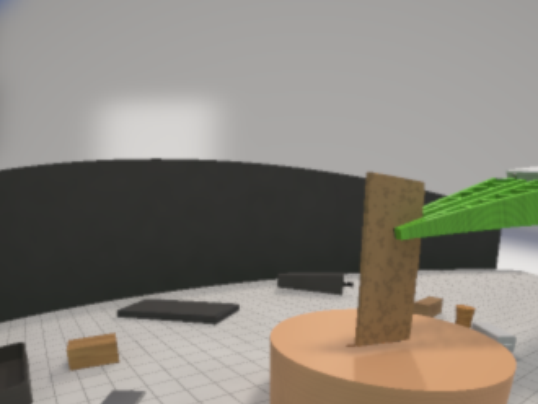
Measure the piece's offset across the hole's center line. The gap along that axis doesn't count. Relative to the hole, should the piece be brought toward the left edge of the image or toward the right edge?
It should be brought toward the left edge.
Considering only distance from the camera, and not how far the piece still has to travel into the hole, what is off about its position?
It is too close to the camera
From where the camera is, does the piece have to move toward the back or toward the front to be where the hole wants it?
back
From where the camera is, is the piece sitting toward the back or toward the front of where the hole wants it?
front
